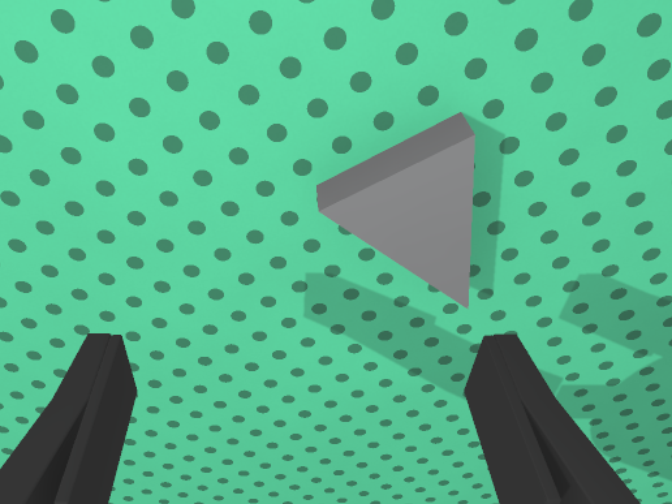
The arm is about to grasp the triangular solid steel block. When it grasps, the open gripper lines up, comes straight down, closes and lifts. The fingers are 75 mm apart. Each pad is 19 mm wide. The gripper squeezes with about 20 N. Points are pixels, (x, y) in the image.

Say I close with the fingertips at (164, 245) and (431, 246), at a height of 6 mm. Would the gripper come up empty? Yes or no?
Yes
